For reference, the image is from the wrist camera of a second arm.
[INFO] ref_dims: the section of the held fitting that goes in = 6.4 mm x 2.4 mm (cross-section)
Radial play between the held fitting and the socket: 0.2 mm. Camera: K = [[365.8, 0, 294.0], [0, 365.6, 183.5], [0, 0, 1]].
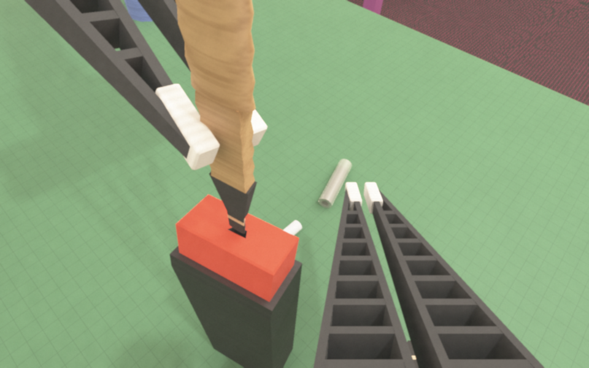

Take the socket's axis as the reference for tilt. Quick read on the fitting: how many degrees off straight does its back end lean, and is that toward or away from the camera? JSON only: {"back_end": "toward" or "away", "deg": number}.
{"back_end": "toward", "deg": 17.0}
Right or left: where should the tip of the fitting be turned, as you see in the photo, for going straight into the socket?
left
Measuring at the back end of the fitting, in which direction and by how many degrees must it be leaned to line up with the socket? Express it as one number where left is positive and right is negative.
-3.7°
